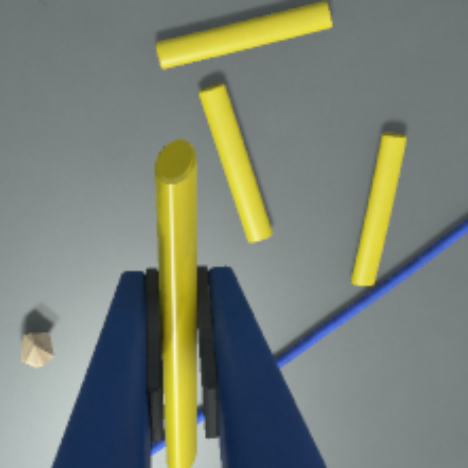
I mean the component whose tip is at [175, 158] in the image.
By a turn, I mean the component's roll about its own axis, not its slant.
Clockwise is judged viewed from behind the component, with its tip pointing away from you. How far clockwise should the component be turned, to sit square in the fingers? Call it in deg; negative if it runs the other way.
10.9
